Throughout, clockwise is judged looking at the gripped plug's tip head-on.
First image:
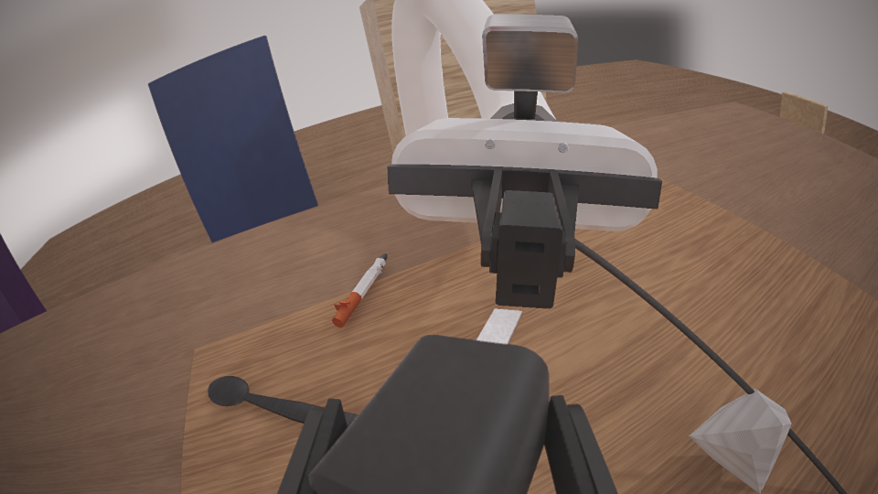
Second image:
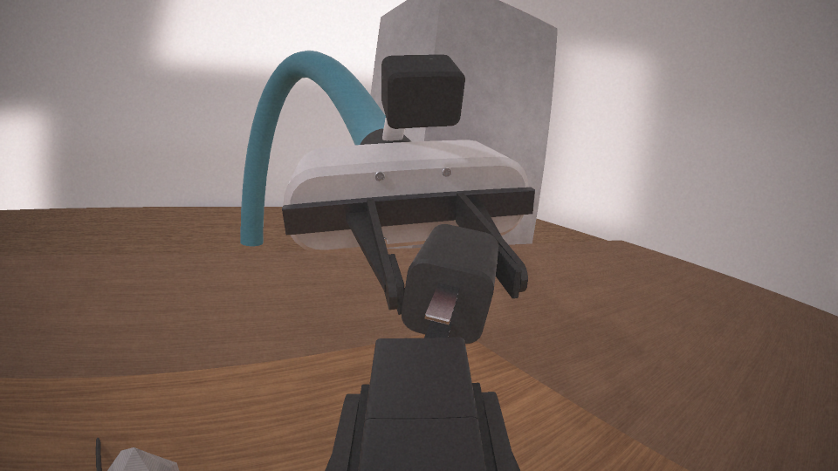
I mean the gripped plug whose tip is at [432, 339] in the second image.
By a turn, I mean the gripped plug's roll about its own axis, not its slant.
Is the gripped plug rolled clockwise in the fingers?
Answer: Yes
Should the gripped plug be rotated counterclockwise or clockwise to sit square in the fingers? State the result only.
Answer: Counterclockwise
